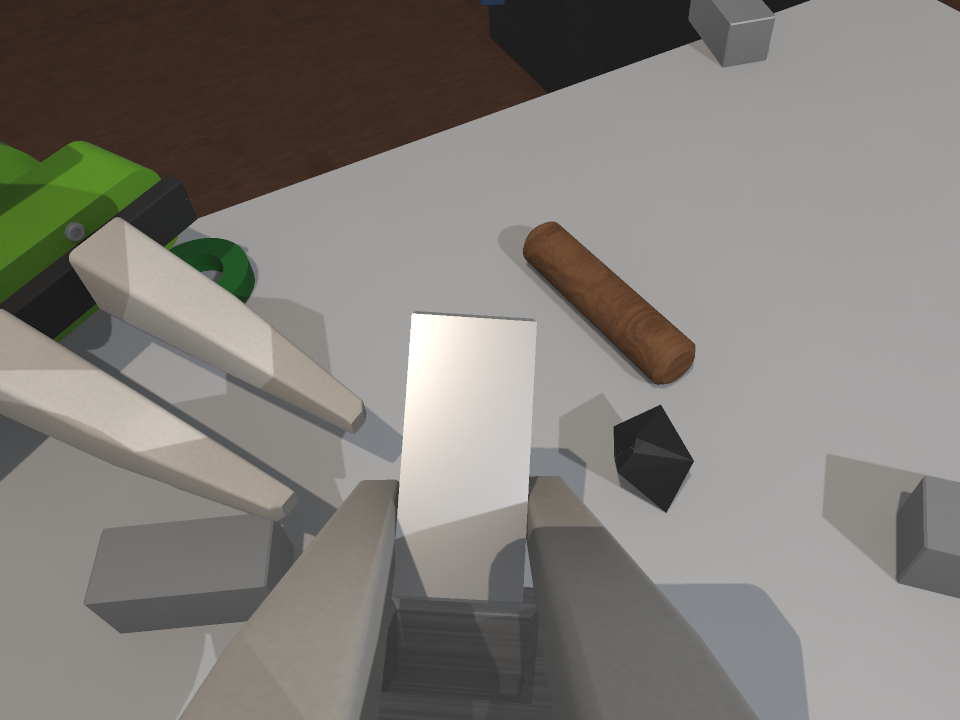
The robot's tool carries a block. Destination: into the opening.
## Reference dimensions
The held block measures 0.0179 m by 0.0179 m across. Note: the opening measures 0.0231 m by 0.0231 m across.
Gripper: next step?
Tilt the block's rear end 4° to the left and 20° nearer to the camera, pivoting on its leading end. Roll it 9° clockwise, as seen from its rear end. Shift the block 4 mm further from the camera. Then guide it straight in.

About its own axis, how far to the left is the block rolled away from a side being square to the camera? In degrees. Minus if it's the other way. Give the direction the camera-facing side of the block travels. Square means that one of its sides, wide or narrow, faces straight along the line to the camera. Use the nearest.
-1
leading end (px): [456, 591]
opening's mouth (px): [452, 643]
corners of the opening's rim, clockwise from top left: [396, 600], [531, 609], [521, 696], [359, 683]
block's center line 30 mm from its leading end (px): [468, 388]
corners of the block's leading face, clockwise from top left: [402, 579], [508, 585], [518, 605], [395, 598]
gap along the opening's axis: 11 mm
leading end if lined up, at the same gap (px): [451, 577]
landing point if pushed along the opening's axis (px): [456, 658]
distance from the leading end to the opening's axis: 4 mm
